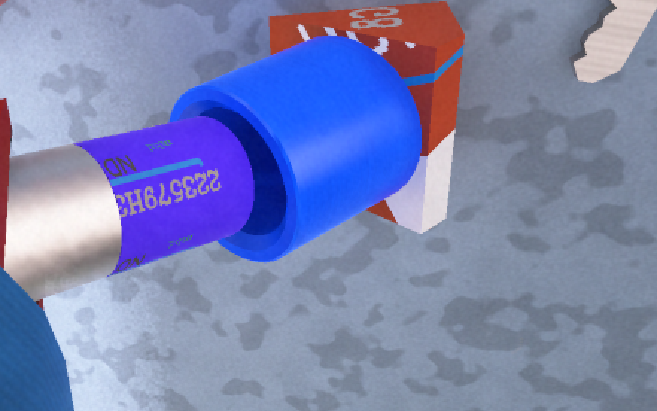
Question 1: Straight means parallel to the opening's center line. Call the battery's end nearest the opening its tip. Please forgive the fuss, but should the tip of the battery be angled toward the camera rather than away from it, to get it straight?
Yes
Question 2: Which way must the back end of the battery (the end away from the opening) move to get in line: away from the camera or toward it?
Away from the camera
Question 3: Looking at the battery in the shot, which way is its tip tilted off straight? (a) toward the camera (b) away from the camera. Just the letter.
b
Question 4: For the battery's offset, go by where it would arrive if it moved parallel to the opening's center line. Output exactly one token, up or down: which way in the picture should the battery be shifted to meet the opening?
down
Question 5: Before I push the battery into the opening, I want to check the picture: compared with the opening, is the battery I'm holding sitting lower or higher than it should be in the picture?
higher
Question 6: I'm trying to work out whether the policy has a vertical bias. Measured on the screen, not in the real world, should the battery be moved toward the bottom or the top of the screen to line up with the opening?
Bottom
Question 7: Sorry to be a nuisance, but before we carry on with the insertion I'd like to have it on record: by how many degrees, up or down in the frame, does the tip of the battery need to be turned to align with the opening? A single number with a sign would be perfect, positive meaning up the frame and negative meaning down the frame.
+8°
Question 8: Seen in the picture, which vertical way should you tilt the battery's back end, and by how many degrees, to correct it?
Down, 8°
